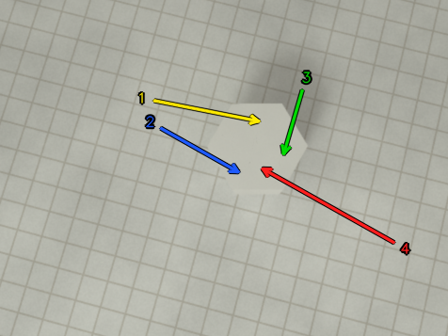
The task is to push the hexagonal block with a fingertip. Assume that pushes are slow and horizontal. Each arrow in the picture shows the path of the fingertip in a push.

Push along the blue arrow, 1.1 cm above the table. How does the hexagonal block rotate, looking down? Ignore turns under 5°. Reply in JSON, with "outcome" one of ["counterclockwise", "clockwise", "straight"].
{"outcome": "counterclockwise"}
